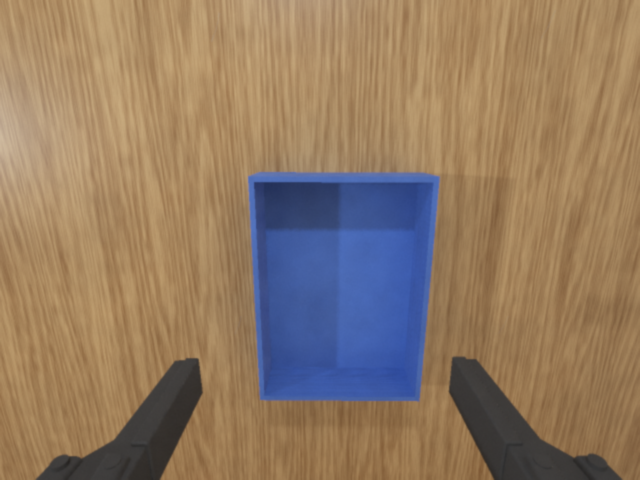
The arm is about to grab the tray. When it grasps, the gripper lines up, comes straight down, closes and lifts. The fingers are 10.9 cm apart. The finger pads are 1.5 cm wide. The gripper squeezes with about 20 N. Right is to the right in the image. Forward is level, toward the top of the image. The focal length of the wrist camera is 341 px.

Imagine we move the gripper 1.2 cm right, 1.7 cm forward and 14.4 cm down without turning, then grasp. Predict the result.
A finger hits the tray on the way in.

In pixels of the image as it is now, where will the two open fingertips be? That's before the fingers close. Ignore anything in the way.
(273, 246) and (403, 245)

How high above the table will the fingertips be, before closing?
1.0 cm
